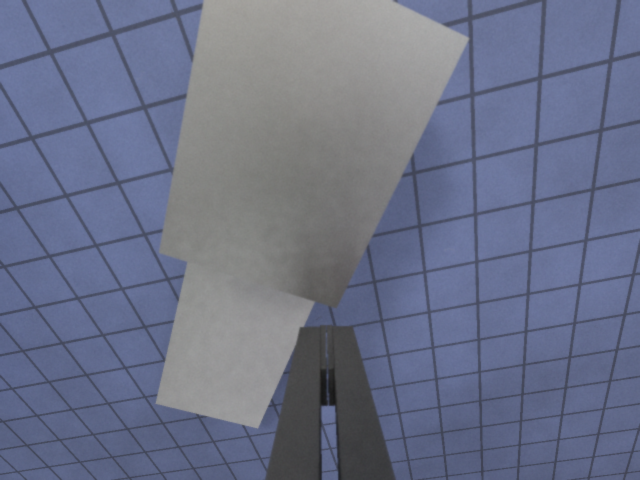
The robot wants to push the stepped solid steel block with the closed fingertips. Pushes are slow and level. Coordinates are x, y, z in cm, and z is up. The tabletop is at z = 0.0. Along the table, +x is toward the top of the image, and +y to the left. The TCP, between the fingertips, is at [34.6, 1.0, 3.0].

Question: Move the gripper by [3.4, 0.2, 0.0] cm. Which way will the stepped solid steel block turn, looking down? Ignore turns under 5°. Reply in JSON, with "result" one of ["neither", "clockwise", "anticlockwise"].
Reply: {"result": "anticlockwise"}
